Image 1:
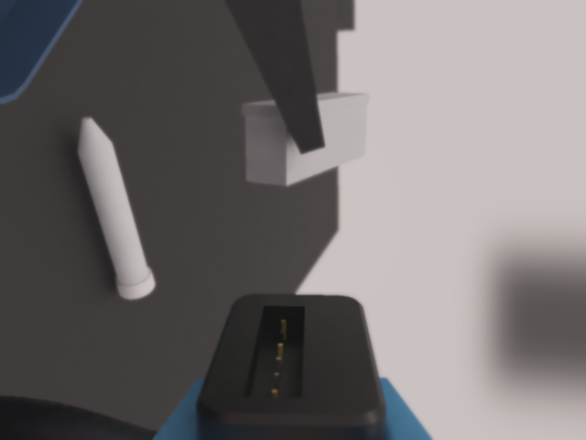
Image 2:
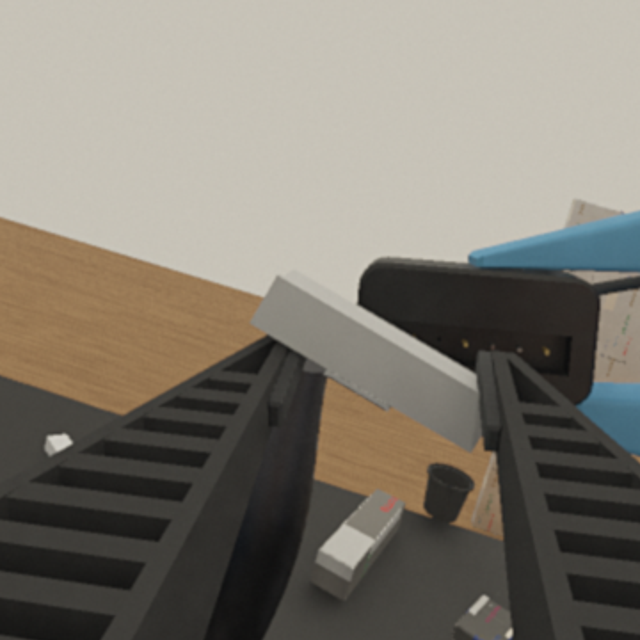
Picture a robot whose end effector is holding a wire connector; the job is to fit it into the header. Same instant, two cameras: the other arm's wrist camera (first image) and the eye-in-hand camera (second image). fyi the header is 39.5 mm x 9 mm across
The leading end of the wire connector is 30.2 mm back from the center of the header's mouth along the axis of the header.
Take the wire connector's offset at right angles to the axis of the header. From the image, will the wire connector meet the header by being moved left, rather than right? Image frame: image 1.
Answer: Yes
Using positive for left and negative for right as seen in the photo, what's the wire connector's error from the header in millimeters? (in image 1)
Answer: -6 mm
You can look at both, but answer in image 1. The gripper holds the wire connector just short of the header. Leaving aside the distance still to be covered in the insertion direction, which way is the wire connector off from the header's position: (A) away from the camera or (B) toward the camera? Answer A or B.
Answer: A
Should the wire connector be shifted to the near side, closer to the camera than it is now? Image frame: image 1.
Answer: Yes
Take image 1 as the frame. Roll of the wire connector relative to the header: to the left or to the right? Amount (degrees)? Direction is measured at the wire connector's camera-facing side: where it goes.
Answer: Left, 26°
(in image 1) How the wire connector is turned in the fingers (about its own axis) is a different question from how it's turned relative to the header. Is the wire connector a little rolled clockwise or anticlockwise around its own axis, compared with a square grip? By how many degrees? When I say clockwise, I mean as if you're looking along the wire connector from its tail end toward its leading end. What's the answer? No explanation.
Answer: Clockwise, 26°
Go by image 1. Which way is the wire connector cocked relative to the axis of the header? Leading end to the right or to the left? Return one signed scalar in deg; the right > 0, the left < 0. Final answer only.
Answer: 0
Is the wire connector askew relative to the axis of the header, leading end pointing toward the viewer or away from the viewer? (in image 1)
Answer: Away
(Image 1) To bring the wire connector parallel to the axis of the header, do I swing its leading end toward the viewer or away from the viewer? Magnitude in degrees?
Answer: Toward, 3°
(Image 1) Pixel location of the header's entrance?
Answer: (279, 343)
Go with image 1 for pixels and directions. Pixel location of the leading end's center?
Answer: (312, 167)
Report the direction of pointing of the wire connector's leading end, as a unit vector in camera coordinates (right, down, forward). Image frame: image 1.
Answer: [0.00, 0.96, 0.27]
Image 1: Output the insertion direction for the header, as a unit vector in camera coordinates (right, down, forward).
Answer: [0.00, 0.98, 0.22]
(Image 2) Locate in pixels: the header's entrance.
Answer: (480, 347)
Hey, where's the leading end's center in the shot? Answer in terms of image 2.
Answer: (375, 342)
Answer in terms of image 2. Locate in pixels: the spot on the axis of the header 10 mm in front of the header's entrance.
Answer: (484, 358)
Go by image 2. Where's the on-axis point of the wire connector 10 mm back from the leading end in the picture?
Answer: (374, 356)
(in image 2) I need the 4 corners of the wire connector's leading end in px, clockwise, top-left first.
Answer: (294, 268), (481, 377), (457, 417), (271, 308)
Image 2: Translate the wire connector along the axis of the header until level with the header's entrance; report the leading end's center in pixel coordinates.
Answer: (385, 313)
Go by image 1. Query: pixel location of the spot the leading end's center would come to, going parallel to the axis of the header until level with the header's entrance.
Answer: (311, 303)
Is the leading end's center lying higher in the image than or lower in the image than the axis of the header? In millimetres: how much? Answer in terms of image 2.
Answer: Higher, 7 mm
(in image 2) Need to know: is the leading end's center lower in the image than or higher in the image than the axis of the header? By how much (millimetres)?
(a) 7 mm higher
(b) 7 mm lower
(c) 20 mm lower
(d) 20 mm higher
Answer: a
